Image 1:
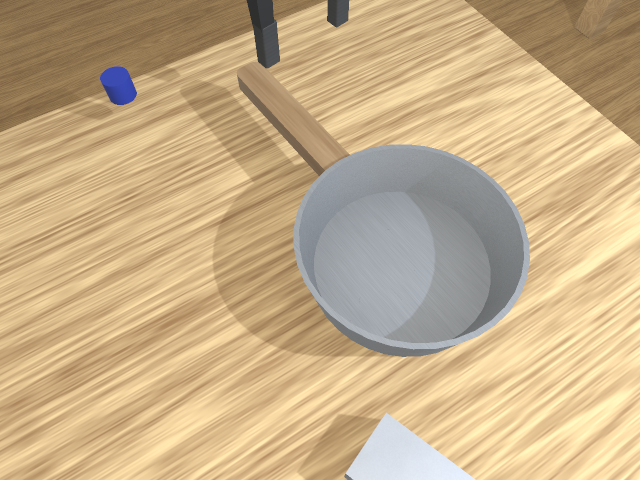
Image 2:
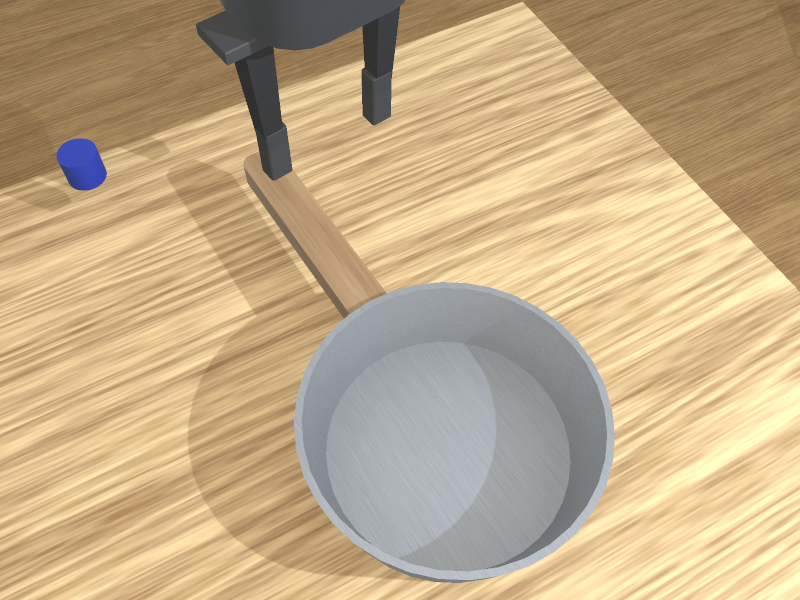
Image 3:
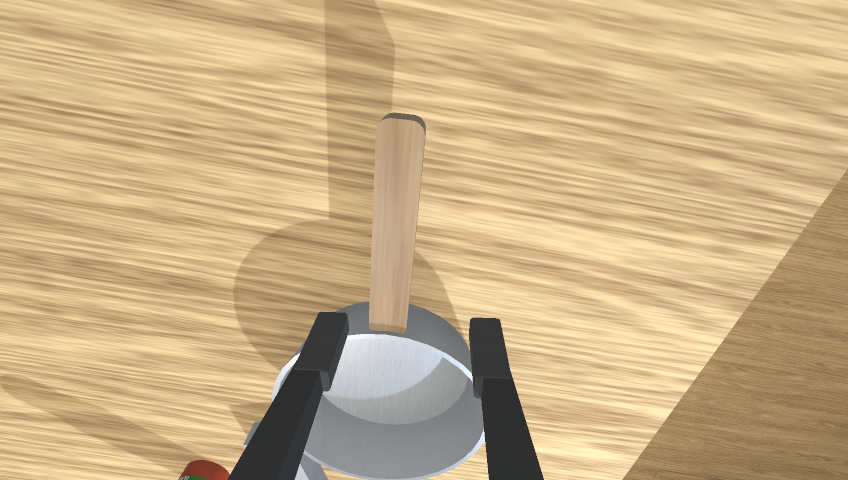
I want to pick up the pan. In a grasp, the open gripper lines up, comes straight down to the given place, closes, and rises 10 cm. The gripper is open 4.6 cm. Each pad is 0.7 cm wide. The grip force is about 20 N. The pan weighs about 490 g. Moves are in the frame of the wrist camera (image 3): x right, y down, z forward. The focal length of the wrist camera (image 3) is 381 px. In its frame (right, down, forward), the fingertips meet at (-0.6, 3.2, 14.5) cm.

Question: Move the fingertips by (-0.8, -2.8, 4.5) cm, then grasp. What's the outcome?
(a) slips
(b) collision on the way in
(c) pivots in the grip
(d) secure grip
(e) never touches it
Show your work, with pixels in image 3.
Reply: Open fingertips: (349, 246) and (441, 249)
Their height above the table: 4.5 cm
Way in: clear.
Between the pads: nothing. They close 0.6 cm short of it.
Answer: e

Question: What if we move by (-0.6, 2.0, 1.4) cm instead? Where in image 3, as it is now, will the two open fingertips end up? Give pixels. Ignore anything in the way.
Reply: (342, 363) and (451, 368)

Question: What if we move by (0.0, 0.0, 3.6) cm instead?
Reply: (363, 305) and (460, 309)
